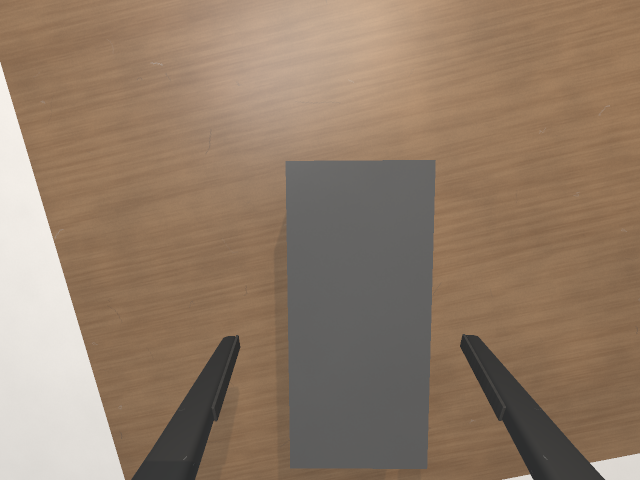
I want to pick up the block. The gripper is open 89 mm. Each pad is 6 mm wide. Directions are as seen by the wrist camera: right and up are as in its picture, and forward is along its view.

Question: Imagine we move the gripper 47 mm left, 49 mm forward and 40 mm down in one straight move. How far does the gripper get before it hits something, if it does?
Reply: About 18 mm

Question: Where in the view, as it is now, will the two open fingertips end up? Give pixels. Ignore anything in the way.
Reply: (175, 386) and (336, 386)
